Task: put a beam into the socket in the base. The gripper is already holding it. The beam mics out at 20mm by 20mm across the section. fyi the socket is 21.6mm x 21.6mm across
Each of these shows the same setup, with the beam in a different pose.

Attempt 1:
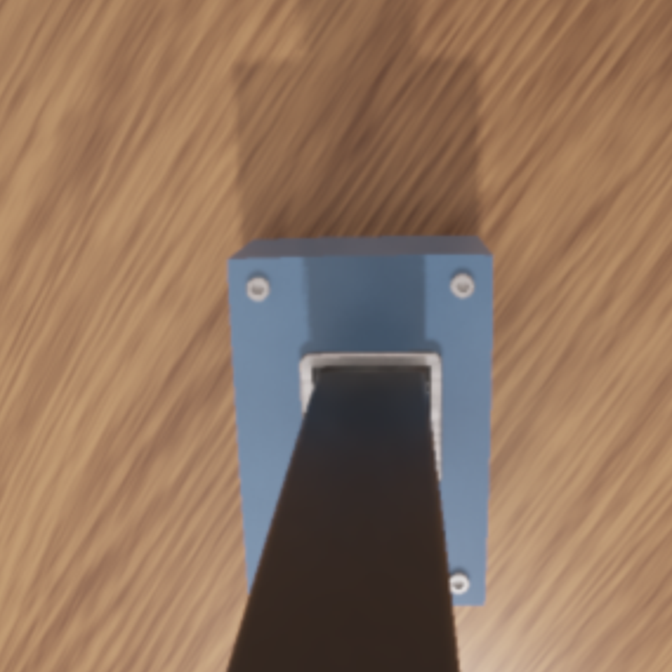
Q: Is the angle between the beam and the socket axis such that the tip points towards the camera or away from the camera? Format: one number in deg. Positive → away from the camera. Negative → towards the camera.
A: 0
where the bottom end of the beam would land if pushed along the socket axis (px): x=372, y=422

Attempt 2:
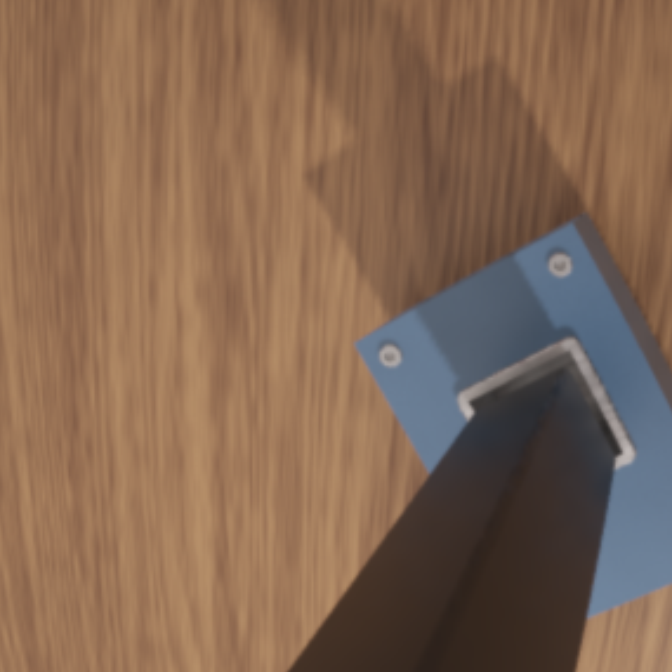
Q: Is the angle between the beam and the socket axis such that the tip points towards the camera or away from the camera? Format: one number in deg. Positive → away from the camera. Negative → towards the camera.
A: 0
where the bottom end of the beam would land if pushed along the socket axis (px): x=547, y=430

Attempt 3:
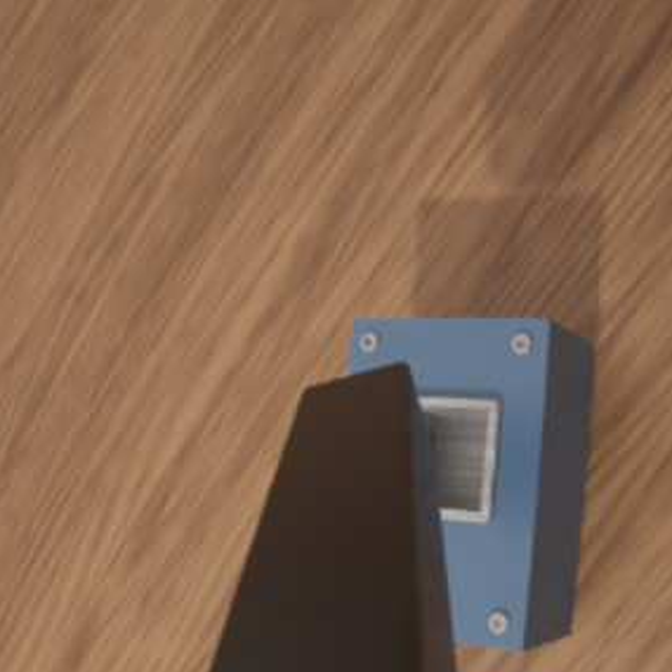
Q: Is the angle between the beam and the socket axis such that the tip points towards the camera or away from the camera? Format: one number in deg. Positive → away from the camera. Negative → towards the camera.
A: 31
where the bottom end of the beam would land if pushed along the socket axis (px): x=448, y=439

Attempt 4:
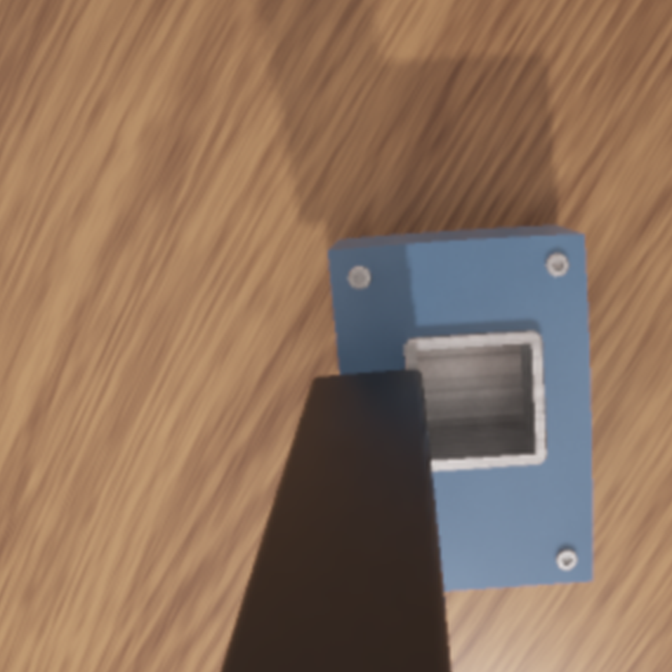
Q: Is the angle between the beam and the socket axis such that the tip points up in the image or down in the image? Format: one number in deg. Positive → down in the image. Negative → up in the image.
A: -3
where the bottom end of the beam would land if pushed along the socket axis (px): x=372, y=416

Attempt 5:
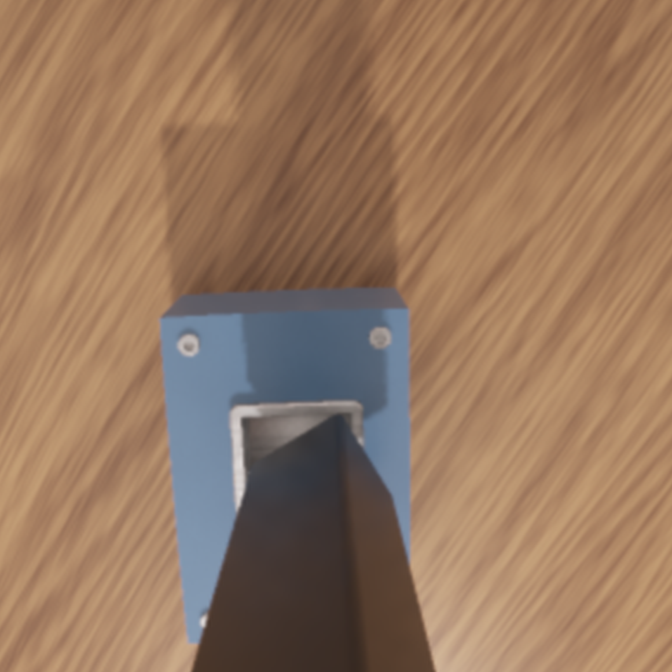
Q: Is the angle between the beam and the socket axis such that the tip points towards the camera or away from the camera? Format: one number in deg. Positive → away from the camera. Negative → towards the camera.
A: 4
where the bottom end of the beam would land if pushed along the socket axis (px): x=321, y=466

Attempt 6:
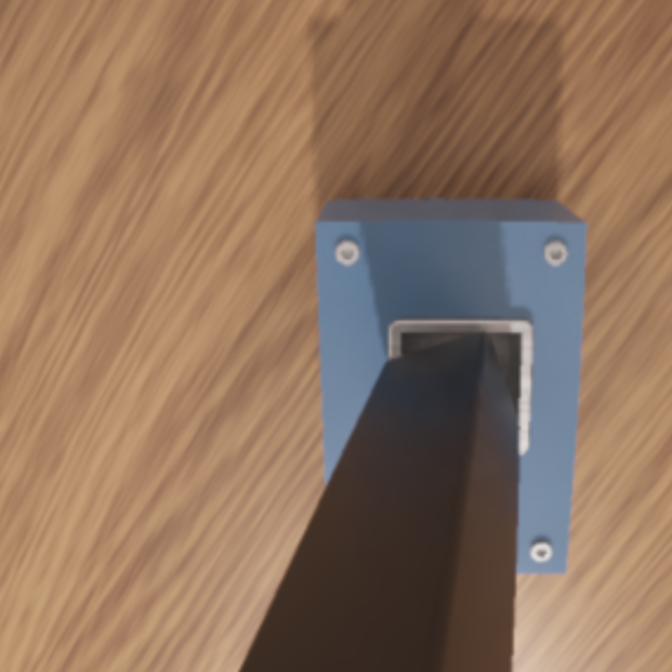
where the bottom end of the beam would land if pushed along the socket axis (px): x=451, y=393

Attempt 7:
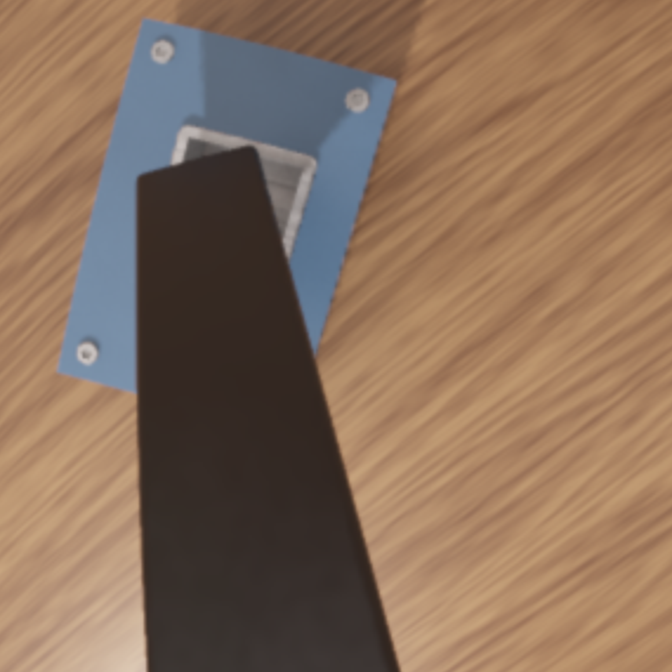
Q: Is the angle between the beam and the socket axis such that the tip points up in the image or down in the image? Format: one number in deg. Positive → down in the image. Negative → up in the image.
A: -22
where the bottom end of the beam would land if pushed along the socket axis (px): x=226, y=208

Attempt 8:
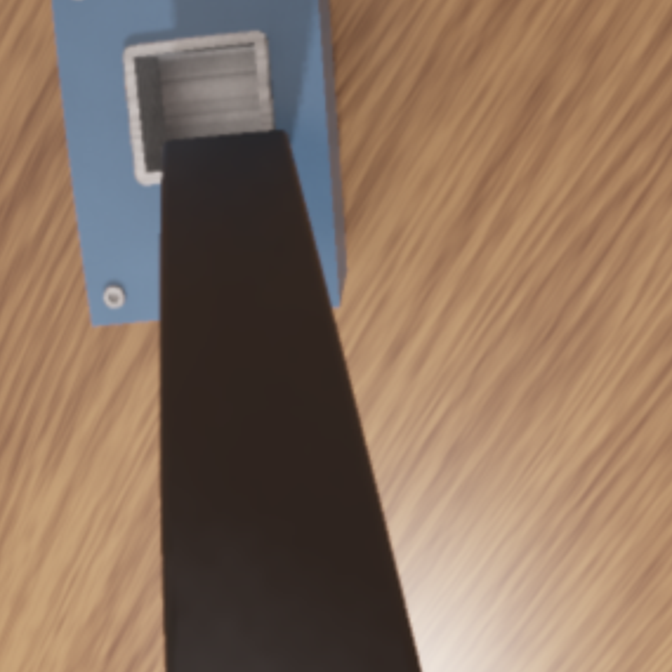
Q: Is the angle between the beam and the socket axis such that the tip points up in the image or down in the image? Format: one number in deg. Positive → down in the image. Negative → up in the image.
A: -19
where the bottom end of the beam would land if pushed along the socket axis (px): x=243, y=179
